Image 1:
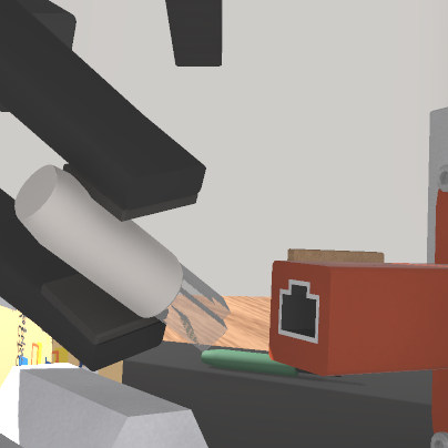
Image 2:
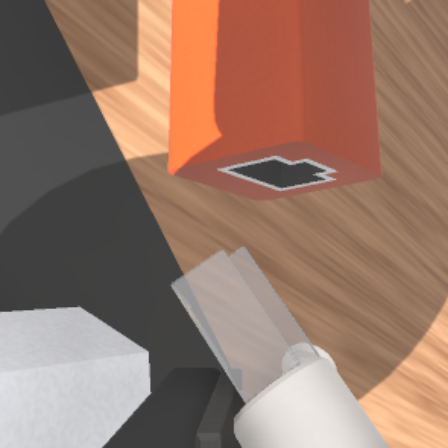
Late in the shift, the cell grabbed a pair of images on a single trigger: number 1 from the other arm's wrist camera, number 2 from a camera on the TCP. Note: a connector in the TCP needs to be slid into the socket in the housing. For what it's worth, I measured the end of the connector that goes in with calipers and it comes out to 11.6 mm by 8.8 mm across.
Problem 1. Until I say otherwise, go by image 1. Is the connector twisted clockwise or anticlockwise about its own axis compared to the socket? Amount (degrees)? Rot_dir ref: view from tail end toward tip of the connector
30° clockwise

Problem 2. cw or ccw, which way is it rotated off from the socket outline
cw
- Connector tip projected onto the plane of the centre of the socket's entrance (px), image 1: (268, 322)
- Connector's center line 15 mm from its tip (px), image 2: (279, 391)

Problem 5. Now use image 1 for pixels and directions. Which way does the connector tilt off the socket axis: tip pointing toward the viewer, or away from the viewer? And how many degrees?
17° away

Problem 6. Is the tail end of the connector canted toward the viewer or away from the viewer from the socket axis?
Toward

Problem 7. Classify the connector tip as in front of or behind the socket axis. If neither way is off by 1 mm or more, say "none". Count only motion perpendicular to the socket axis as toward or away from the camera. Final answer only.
Behind

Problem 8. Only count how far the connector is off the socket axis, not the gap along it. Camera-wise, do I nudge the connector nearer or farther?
nearer
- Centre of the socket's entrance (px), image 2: (278, 174)
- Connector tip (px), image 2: (205, 279)

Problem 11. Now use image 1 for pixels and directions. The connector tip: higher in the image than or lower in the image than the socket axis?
Lower

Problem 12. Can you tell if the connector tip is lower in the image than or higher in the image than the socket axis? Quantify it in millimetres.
1.4 mm lower
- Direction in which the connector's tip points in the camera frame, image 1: [0.62, 0.59, 0.52]
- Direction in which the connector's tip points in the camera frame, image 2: [-0.58, -0.72, 0.38]
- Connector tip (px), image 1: (208, 323)
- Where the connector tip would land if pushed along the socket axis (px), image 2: (206, 159)
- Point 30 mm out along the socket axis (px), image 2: (284, 425)
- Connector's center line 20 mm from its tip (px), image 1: (140, 272)
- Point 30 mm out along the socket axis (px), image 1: (158, 317)

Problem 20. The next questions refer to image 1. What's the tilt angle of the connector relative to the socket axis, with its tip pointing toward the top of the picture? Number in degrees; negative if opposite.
-29

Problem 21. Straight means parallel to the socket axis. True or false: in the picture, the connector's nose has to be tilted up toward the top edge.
True
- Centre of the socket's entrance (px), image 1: (298, 315)
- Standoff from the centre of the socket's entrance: 14.1 mm
